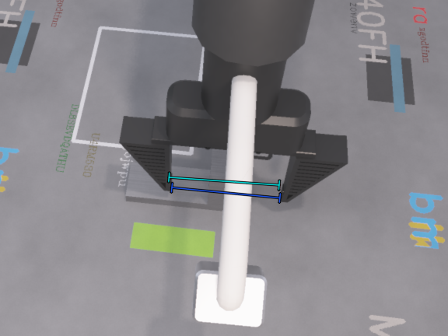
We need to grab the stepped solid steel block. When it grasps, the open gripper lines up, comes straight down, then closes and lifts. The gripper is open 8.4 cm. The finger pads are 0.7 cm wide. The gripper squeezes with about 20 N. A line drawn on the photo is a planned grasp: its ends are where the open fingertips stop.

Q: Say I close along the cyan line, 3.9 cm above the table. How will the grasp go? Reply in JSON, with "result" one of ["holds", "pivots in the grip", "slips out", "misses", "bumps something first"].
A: {"result": "holds"}
